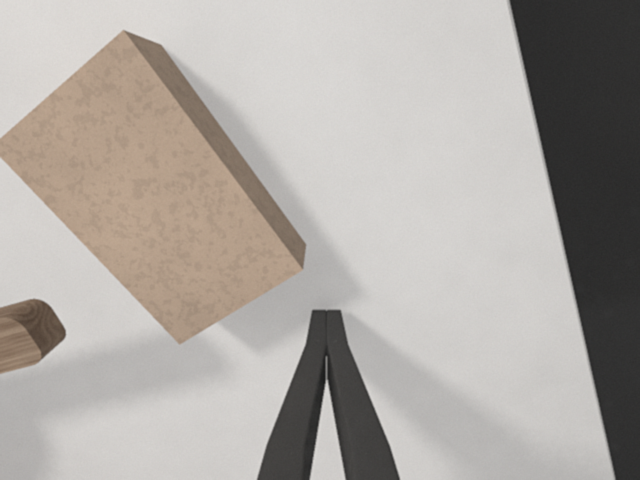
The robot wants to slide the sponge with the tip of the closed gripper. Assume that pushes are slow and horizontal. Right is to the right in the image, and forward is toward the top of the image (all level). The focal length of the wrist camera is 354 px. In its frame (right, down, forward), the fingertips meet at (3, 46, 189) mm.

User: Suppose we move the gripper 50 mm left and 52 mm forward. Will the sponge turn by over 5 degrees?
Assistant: No.

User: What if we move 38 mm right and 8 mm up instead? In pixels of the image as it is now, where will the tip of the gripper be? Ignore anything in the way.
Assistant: (401, 335)
